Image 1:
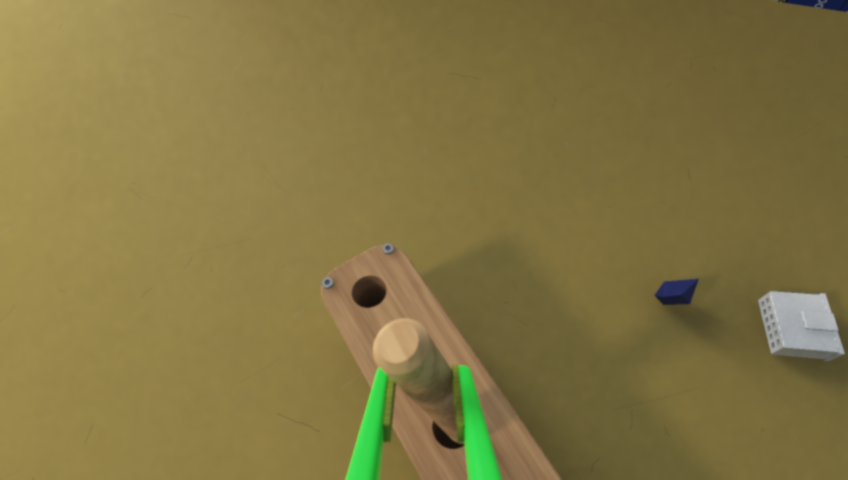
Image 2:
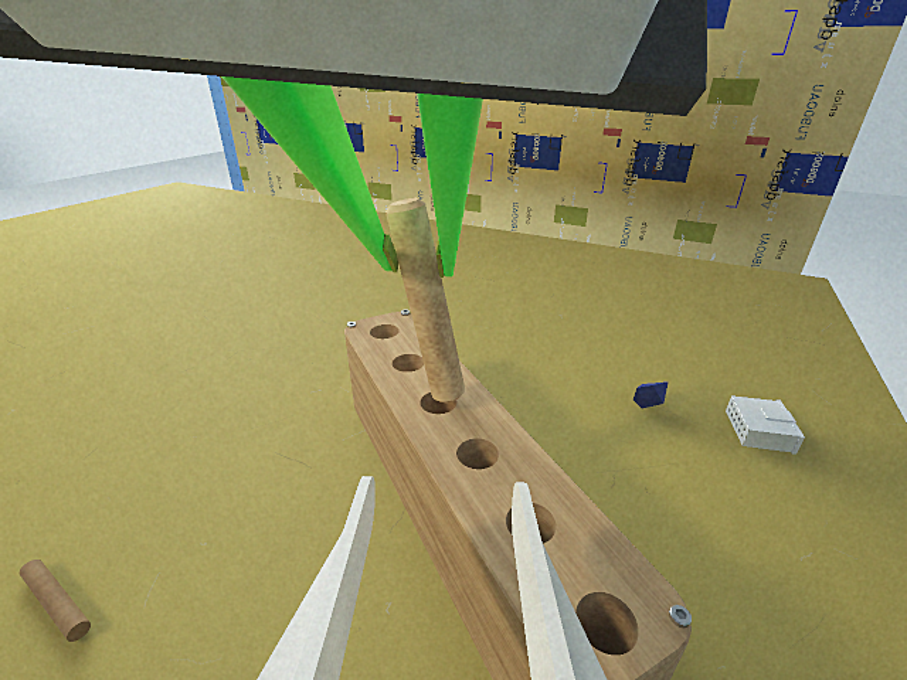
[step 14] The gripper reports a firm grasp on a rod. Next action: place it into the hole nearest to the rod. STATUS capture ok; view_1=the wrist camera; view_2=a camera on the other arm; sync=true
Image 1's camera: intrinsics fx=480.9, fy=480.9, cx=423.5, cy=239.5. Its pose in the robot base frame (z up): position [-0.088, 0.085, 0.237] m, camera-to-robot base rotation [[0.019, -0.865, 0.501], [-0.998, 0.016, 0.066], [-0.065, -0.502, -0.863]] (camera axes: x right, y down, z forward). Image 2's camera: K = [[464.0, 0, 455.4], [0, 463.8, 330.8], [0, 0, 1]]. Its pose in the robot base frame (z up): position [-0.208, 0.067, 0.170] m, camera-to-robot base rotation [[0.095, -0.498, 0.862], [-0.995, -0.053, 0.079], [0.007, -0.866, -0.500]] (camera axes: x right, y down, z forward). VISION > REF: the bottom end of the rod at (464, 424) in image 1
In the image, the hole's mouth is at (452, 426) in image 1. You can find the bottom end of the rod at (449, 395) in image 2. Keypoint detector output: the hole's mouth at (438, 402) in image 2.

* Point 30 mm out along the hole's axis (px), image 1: (451, 410)
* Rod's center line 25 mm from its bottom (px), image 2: (436, 341)
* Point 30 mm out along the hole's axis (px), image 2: (437, 339)
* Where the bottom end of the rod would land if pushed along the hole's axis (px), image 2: (449, 402)
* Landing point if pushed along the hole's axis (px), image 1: (464, 425)

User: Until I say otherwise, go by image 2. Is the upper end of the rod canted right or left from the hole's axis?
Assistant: Left

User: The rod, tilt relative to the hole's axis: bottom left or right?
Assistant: Right

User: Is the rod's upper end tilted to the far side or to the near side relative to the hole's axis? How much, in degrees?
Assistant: Far side, 5 deg

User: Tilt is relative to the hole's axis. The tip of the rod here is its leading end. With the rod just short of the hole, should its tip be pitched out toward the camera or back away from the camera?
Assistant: Back away from the camera

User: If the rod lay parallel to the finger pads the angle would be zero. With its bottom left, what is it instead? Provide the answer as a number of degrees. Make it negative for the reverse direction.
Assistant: -15

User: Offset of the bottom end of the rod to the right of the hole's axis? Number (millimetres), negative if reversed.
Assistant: 4.5

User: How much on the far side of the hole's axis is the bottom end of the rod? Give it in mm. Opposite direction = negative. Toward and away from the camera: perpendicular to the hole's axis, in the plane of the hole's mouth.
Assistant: -0.2
